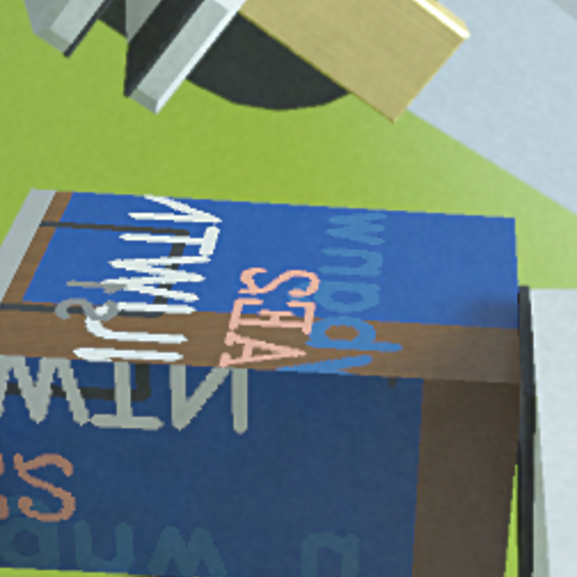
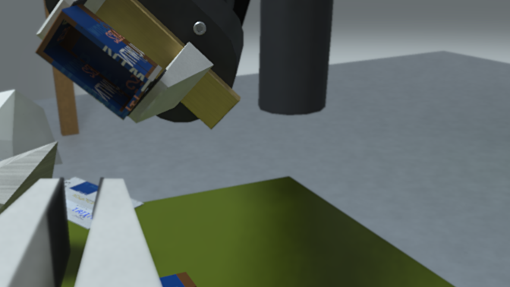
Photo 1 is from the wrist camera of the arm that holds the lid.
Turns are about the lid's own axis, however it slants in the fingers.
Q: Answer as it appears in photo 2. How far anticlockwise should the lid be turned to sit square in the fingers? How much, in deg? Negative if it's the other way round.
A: -4
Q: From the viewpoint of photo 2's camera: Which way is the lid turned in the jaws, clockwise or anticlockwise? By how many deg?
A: Anticlockwise, 4°
